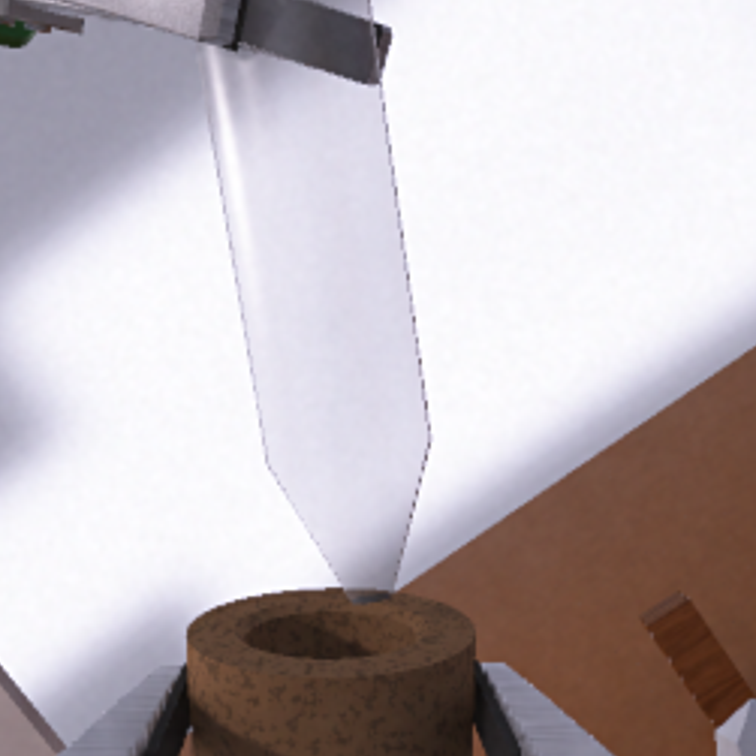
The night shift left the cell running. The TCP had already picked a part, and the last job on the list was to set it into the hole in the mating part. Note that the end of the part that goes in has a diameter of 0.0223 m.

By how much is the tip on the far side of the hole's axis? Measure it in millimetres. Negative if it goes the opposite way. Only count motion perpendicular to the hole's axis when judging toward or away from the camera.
-0.4
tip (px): [371, 598]
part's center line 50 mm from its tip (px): [312, 219]
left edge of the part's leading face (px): [351, 601]
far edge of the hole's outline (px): [332, 602]
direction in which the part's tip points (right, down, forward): [0.16, 0.97, 0.16]
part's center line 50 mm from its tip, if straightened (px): [371, 209]
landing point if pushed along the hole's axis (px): [371, 627]
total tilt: 10 deg
